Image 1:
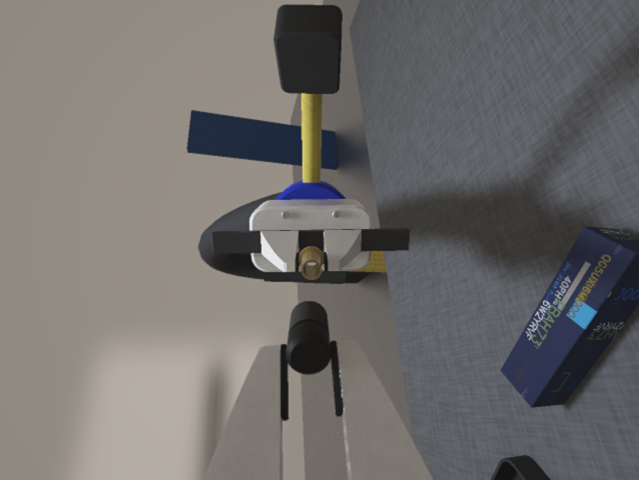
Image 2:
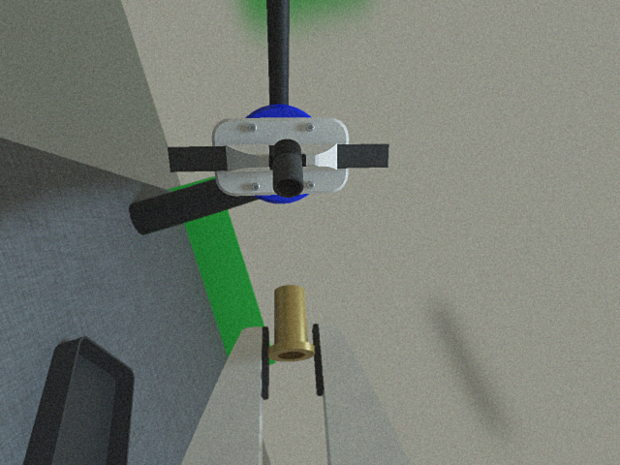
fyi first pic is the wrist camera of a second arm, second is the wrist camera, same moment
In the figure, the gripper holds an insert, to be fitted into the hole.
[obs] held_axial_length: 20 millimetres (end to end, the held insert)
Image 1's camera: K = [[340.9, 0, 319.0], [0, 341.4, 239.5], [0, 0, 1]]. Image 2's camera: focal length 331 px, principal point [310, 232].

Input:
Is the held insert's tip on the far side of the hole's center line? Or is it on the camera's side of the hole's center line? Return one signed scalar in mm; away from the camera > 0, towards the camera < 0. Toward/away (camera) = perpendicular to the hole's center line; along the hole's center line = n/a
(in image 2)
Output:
-1.6

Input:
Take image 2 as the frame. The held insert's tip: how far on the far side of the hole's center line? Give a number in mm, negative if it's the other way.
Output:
-1.6

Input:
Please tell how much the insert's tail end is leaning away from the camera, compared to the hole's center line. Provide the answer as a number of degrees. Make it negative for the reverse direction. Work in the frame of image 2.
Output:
0

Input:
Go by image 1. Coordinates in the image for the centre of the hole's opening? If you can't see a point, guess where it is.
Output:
[309, 317]

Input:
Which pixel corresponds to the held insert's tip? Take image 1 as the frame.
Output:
[311, 270]

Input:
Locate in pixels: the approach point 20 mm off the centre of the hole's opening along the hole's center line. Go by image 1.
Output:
[309, 294]

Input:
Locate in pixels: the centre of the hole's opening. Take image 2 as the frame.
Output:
[288, 188]

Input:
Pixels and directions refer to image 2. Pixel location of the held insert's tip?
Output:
[289, 291]

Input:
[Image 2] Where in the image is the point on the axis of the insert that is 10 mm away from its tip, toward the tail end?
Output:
[290, 322]

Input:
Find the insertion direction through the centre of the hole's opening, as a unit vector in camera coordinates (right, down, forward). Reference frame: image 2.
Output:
[-0.07, -0.81, 0.58]

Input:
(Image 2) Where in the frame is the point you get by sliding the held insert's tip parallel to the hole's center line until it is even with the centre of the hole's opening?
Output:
[285, 185]

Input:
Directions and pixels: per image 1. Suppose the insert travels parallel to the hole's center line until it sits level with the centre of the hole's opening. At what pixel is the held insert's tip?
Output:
[311, 313]

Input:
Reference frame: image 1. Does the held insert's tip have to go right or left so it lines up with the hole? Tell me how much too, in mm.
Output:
0.9 mm left

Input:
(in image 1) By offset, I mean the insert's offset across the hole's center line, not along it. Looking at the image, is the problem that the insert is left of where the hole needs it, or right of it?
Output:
It's right of it.
